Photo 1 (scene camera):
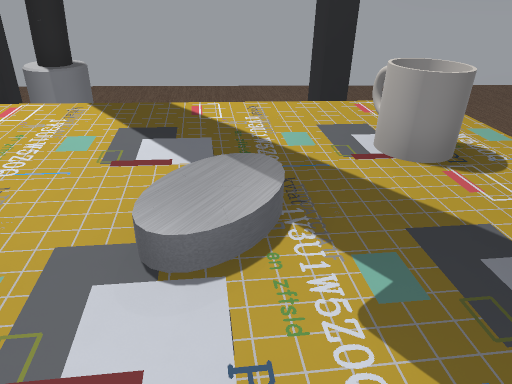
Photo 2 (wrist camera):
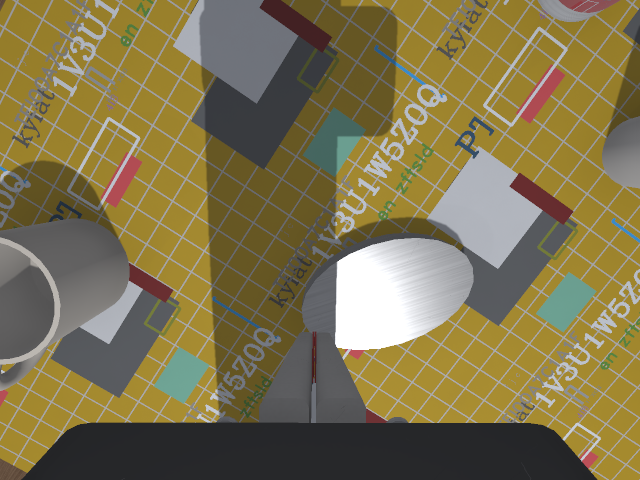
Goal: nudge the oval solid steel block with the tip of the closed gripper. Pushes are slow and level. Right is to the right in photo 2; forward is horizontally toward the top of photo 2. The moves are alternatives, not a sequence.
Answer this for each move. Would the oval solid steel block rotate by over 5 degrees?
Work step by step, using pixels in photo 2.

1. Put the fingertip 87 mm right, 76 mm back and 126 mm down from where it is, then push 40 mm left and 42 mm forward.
Center of mass: (384, 290)
Path: (433, 363) to (381, 309)
Looking along the push, its line passes 11 mm left of the center of mass.
Pushing on the left turns it clockwise.
Answer: Yes

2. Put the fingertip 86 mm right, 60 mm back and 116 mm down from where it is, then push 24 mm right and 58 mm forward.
Center of mass: (384, 290)
Path: (436, 350) to (476, 270)
Looking along the push, its line passes 50 mm right of the center of mass.
Pushing on the right turns it counterclockwise.
Answer: Yes

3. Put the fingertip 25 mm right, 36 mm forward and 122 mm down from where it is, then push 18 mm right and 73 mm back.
Center of mass: (384, 290)
Path: (352, 213) to (376, 315)
Looking along the push, its line passes 10 mm right of the center of mass.
Pushing on the right turns it counterclockwise.
Answer: Yes

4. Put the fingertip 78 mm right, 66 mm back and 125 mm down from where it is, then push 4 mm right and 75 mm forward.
Center of mass: (384, 290)
Path: (422, 351) to (433, 251)
Looking along the push, its line passes 32 mm right of the center of mass.
Pushing on the right turns it counterclockwise.
Answer: Yes

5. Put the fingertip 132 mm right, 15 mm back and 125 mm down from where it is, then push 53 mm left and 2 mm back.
Center of mass: (384, 290)
Path: (500, 285) to (426, 287)
The line of the push goes through the center of mass.
That leaves almost no lever to turn it.
Answer: No

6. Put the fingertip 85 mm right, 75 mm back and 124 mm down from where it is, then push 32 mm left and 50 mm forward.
Center of mass: (384, 290)
Path: (431, 363) to (390, 298)
The line of the push goes through the center of mass.
That leaves almost no lever to turn it.
Answer: No
